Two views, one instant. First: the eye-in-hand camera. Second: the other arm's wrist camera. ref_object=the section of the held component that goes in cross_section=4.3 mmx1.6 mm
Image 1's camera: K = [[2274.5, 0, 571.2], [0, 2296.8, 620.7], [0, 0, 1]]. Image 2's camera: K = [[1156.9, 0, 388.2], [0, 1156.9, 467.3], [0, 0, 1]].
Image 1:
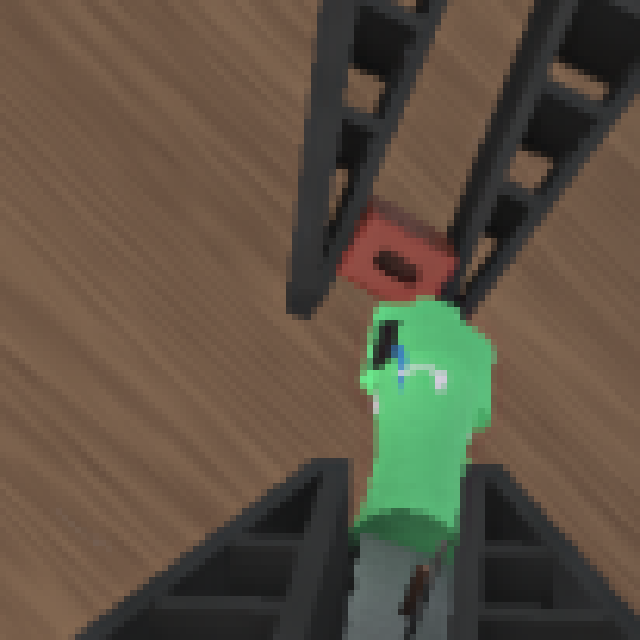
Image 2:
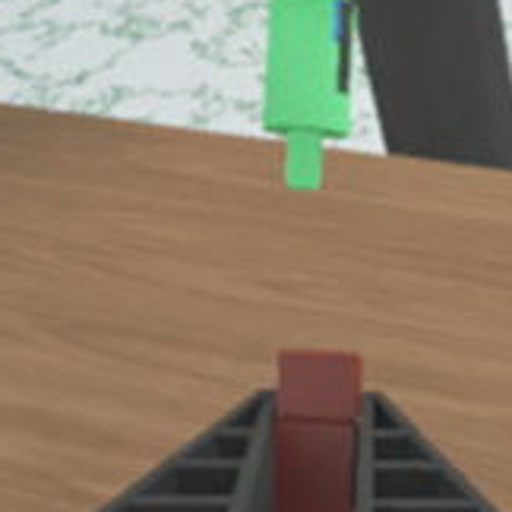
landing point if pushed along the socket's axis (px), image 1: x=429, y=280
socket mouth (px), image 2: x=322, y=351
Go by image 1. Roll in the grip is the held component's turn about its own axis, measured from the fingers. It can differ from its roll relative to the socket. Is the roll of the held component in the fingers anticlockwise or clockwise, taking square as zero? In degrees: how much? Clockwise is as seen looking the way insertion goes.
Hard to tell from this view: probably between 46° clockwise and 13° clockwise. I'd look again from closer, or from another side.
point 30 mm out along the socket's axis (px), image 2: x=334, y=104
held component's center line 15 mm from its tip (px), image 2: x=309, y=72
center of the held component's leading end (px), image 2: x=302, y=188
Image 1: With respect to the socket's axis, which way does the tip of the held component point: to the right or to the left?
right
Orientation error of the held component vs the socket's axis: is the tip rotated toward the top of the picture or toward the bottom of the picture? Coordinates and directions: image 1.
up
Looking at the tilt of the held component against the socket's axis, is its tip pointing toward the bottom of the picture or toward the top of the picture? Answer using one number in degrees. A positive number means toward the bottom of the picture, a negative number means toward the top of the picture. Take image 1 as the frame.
-10
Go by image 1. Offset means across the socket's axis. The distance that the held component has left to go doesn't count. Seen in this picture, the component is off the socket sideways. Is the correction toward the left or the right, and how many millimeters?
Toward the left, 3.1 mm
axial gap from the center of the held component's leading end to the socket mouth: 19.7 mm
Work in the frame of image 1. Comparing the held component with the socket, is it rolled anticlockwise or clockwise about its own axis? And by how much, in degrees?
Can't tell exactly from this view: probably between 2° anticlockwise and 35° anticlockwise. I'd look again from closer, or from another side.
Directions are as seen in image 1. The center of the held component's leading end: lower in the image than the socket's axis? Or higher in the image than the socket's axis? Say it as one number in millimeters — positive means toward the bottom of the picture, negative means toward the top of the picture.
1.3
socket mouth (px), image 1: x=397, y=267
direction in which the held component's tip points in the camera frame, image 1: [-0.02, -0.43, 0.90]
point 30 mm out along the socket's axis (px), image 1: x=404, y=308
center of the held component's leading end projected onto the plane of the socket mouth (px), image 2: x=295, y=349
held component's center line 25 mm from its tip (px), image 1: x=425, y=403
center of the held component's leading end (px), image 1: x=437, y=307
